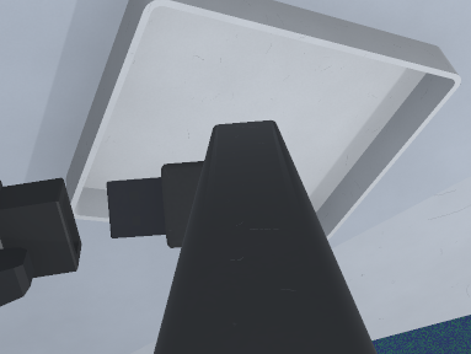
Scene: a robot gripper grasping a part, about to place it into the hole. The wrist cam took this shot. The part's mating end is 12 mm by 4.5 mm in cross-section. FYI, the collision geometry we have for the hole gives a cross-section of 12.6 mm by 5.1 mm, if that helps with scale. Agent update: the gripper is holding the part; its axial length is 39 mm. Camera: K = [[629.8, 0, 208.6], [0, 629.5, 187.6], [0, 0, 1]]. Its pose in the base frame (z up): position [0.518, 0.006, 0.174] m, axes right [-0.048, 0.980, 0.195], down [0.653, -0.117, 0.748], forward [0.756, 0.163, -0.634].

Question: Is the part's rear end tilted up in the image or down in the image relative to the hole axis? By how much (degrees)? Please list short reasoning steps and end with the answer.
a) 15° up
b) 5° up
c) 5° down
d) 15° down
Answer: Tip at (110, 209)
10 mm back along its center line: (157, 206)
If it were straight, that would be at (157, 202)
The difference has a component of 3.7 px down in the image
At about 4.71 px/mm, that's 3.7 / 4.71 = 0.8 mm
Its rear end leans asin(0.8 / 10) = 5° that way, so its tip points up in the image
Answer: c
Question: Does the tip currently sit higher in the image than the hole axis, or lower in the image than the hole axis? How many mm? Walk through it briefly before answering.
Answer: Tip at (110, 209), hole at (70, 224)
Gap along the axis ≈ 8.3 mm
Pushed straight in, it lands at (72, 215)
Its miss has a component of 8.5 px up in the image
Scale that way ≈ 4.75 px/mm
Offset = 8.5 / 4.75 = 1.8 mm
Answer: 1.8 mm higher
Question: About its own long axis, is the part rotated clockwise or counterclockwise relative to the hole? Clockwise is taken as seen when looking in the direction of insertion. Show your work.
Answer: Across its tip, its midline runs from (108, 181) to (113, 237)
Matched to the hole, that would run from (105, 185) to (115, 232)
So it's rolled about 27° clockwise
Answer: Clockwise
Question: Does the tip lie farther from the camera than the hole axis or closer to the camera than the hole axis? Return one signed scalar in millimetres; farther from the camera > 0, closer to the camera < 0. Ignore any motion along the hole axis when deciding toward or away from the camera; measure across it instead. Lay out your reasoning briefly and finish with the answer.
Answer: Tip at (110, 209), hole at (70, 224)
Gap along the axis ≈ 8.3 mm
Pushed straight in, it lands at (72, 215)
Its miss has a component of 2.4 px farther from the camera
Scale that way ≈ 1.01 px/mm
Offset = 2.4 / 1.01 = 2.4 mm
Answer: +2.4
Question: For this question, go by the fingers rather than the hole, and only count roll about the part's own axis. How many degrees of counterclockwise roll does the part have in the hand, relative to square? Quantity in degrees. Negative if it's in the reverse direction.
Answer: -27
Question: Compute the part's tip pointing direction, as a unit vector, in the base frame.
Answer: [0.15, -0.97, -0.18]
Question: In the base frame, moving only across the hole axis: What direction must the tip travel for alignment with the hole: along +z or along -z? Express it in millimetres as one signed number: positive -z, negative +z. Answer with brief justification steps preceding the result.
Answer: Move down in the image ≈ 1.8 mm, along [0.63, 0.03, 0.78]
Move farther from the camera ≈ -2.4 mm, along [0.77, 0.15, -0.62]
z: 1.8 × 0.78 + -2.4 × -0.62 = 2.9 mm
Answer: -2.9
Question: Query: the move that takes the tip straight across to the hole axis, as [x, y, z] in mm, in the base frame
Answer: [-0.7, -0.3, 2.9]
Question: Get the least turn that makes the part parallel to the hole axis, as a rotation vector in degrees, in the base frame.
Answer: [-6, -1, 0]
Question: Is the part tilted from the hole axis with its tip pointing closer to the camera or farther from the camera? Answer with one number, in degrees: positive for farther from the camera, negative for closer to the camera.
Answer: +4
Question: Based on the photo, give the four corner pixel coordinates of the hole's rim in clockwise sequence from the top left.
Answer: (65, 192), (79, 241), (76, 255), (62, 204)
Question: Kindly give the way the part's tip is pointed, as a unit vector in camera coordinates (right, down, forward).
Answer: [-1.00, 0.08, 0.06]
